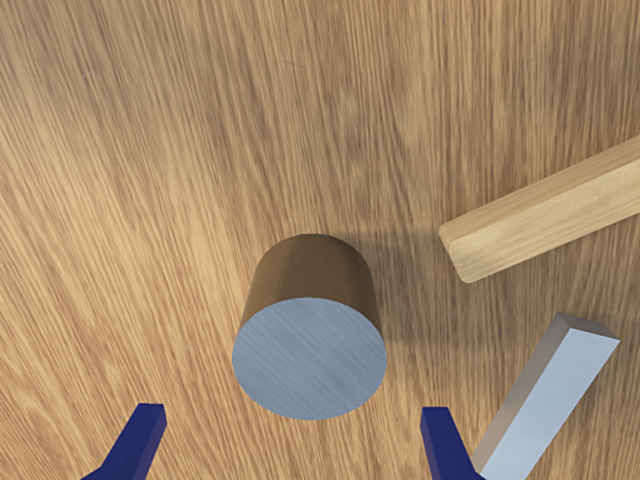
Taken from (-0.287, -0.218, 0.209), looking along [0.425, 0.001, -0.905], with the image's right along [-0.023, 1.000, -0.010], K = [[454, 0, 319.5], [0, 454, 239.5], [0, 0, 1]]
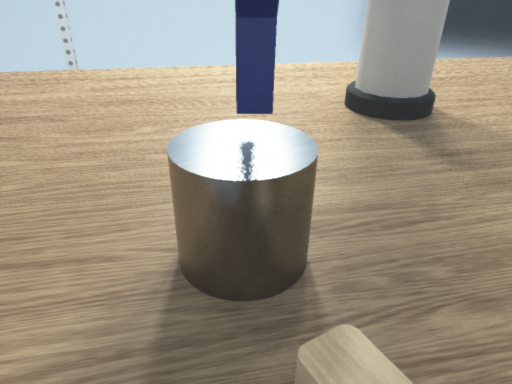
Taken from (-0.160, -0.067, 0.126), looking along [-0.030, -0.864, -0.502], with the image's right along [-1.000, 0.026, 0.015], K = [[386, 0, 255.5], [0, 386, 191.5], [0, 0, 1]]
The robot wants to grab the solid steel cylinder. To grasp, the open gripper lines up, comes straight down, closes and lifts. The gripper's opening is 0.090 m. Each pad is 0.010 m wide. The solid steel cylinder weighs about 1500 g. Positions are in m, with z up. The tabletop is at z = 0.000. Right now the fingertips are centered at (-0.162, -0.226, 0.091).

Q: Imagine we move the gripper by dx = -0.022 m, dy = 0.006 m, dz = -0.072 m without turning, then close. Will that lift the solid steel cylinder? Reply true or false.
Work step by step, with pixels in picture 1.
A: Open fingertips: (220, 263) and (410, 265)
Their height above the table: 0.019 m
Way in: clear.
The fingers overlap it by 0.041 m from their tips.
They meet a corner or a slope.
That's too steep for friction to hold.
Answer: false

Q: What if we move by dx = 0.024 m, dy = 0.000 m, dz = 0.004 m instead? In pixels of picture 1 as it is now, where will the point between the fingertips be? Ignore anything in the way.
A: (292, 471)

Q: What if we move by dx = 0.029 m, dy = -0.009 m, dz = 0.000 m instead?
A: (270, 471)

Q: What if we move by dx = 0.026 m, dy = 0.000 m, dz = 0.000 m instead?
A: (293, 466)

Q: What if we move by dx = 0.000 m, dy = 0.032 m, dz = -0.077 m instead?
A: (366, 299)

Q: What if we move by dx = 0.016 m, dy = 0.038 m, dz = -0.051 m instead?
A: (381, 357)

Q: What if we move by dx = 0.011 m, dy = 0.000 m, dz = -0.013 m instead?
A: (295, 410)

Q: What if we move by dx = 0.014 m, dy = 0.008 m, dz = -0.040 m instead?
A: (316, 370)
